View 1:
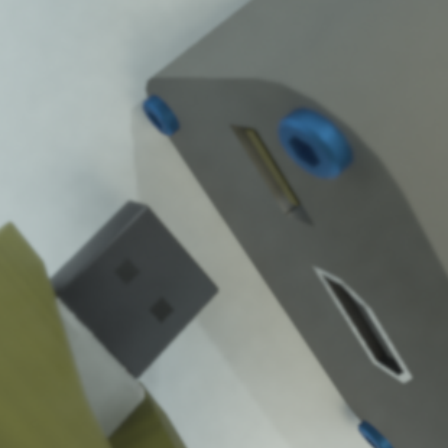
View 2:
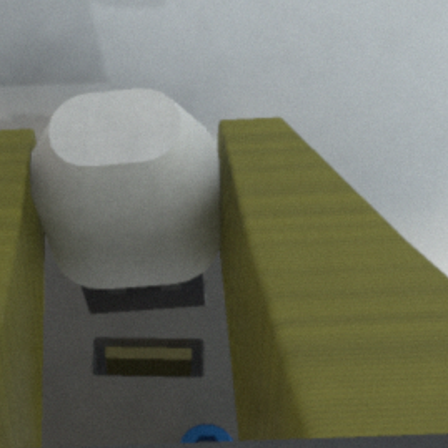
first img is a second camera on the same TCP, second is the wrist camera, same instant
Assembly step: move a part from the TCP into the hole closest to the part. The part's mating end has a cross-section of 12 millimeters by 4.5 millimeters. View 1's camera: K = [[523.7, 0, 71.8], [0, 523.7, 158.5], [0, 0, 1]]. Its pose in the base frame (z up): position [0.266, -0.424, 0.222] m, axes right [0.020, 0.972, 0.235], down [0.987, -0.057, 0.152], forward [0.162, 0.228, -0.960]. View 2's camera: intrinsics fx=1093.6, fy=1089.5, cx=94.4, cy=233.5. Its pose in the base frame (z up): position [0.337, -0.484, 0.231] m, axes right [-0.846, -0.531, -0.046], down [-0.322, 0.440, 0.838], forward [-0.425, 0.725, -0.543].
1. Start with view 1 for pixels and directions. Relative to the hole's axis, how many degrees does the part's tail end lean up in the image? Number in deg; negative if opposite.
-6
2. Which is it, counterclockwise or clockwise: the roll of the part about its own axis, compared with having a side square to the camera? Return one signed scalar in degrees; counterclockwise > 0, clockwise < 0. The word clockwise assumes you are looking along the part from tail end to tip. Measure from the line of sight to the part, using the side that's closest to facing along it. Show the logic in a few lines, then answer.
Across its tip, its midline runs from (137, 200) to (210, 284)
Square to the camera, that would run from (131, 202) to (220, 287)
So it's rolled about 27° clockwise
Final answer: -27
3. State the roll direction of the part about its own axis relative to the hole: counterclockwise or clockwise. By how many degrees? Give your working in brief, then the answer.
Across its tip, its midline runs from (137, 200) to (210, 284)
Matched to the hole, that would run from (139, 201) to (208, 283)
So it's rolled about 4° counterclockwise
Final answer: 4° counterclockwise
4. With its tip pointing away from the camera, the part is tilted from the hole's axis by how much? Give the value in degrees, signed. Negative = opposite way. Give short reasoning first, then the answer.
If it were straight, the part would be seen about 82° from end-on
It's seen about 78° from end-on
Its tail end leans 82 - 78 = 4° toward the camera, so its tip points away from the camera
Final answer: +4
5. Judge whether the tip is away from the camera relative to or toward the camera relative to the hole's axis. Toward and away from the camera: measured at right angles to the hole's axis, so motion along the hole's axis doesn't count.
away
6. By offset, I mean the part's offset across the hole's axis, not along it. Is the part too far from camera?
Yes
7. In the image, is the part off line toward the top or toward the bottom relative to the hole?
Toward the top
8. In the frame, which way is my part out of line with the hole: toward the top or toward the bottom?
top
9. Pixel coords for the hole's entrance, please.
(271, 175)
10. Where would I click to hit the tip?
(174, 243)
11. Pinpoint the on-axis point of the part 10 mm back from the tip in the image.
(104, 316)
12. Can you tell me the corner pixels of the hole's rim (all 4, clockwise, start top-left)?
(228, 123), (255, 128), (316, 227), (285, 215)
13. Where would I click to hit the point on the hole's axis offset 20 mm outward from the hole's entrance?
(114, 304)
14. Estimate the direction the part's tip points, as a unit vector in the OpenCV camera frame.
[0.71, -0.68, 0.18]
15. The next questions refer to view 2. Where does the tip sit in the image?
(147, 291)
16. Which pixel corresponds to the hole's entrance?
(148, 357)
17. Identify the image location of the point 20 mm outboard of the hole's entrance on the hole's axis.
(146, 262)
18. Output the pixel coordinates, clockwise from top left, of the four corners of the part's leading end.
(88, 275), (204, 266), (207, 306), (89, 315)
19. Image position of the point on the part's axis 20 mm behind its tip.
(128, 197)
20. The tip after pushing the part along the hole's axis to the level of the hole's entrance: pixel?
(148, 343)
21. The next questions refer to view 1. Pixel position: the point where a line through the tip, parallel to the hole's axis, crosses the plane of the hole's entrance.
(261, 172)
